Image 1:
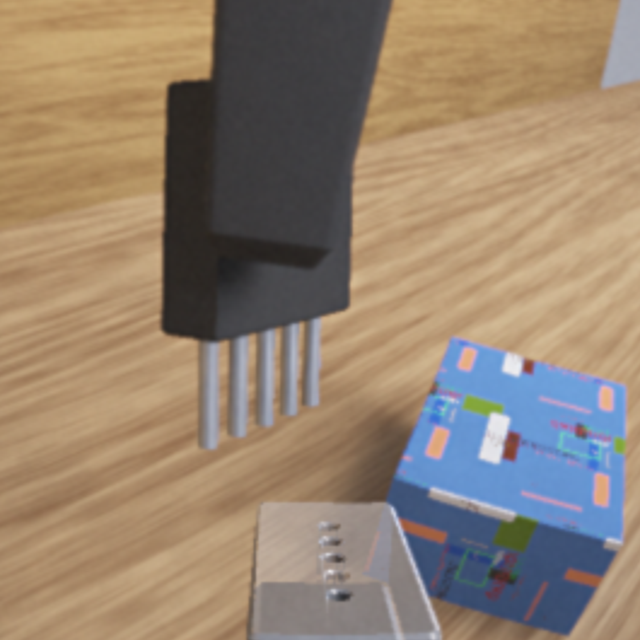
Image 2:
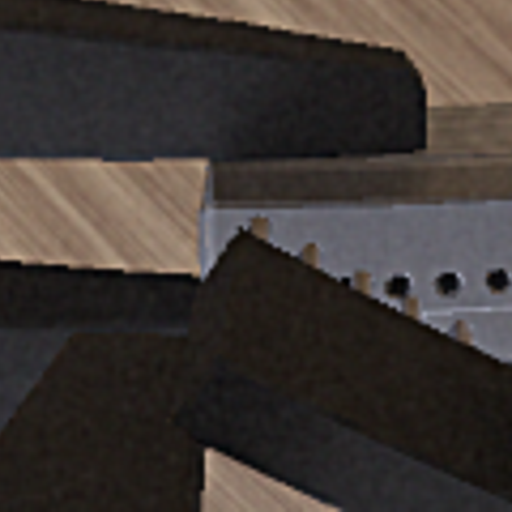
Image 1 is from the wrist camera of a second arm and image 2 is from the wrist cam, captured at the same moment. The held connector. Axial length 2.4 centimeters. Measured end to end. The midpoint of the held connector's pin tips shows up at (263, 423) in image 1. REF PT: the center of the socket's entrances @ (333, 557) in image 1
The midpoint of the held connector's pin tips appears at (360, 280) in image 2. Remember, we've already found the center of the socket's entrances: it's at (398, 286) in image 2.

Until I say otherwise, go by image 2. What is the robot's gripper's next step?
Turn the held connector 31° counterclockwise, as seen from its rear end. Move the held connector 2.3 mm right and 6.4 mm away from the camera. Then guide it straight in.
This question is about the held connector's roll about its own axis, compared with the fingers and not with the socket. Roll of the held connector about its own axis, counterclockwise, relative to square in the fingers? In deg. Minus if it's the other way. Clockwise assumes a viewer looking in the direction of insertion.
-31
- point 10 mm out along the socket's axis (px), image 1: (338, 444)
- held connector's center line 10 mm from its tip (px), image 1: (266, 292)
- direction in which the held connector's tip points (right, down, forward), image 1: [-0.02, 1.00, -0.04]
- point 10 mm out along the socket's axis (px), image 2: (410, 346)
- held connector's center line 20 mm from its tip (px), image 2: (372, 437)
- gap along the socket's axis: 12.5 mm
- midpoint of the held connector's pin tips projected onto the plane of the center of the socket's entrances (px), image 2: (350, 210)
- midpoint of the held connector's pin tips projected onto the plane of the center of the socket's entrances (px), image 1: (259, 572)
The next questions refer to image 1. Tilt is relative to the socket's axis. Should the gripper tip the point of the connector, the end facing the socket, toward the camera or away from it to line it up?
Toward the camera
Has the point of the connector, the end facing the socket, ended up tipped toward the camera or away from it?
Away from it
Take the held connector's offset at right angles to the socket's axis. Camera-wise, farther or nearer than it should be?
Nearer
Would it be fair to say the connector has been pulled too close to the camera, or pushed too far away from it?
pulled
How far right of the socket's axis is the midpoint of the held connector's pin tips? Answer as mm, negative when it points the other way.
-5.8
